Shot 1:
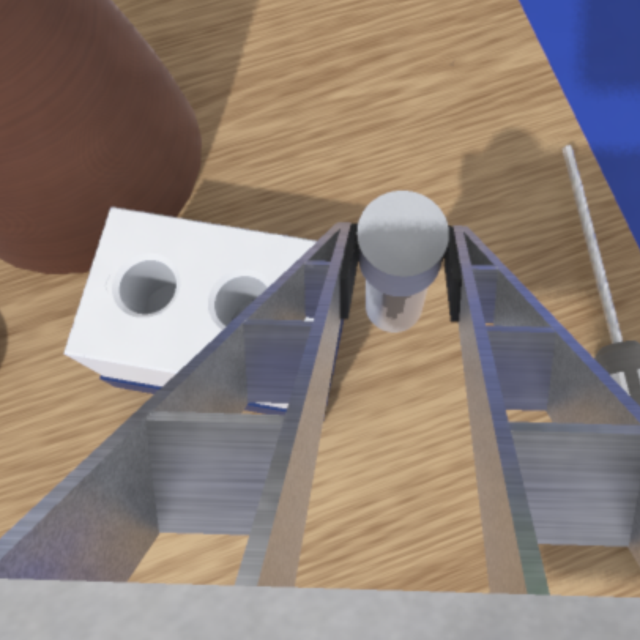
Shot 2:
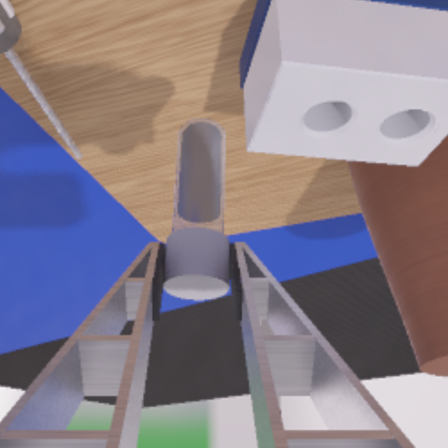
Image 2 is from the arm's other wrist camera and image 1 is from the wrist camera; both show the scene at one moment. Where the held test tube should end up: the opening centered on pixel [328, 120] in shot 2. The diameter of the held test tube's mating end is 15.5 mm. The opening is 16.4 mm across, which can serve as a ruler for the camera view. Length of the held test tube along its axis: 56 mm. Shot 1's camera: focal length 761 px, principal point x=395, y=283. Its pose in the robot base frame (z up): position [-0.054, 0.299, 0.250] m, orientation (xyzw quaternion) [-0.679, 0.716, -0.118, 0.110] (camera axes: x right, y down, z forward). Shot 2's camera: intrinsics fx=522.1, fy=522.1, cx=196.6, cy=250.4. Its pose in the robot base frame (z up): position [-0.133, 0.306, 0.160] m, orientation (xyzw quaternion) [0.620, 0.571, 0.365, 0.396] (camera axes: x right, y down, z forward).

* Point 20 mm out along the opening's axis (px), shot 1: x=227, y=278
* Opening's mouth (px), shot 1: x=242, y=301
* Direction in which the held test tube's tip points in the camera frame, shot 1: [-0.04, 0.29, 0.96]
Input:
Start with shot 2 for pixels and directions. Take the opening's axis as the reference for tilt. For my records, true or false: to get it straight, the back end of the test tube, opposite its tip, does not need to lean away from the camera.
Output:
False
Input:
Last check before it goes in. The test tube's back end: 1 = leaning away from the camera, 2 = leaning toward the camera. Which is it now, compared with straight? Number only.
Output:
2
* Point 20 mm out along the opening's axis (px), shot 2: x=334, y=169
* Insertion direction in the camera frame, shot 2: [0.00, -0.91, 0.42]
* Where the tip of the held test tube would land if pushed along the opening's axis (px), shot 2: x=201, y=116
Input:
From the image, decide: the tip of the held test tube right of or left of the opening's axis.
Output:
Left
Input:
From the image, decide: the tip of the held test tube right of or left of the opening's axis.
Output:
Left
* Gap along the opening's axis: 6.4 mm
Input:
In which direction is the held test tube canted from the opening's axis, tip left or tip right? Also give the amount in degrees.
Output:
2° right
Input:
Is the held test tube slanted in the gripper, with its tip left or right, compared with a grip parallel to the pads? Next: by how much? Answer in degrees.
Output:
2° right
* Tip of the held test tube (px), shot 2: x=201, y=132
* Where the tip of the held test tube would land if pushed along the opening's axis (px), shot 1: x=394, y=312
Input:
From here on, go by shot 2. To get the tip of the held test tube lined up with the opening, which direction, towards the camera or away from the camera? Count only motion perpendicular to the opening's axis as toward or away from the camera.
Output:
Away
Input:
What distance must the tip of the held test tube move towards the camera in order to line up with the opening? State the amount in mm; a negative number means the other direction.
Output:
-8.8
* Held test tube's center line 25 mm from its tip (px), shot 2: x=199, y=196
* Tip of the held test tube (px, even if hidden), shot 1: x=394, y=305
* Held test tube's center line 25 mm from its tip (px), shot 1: x=397, y=278
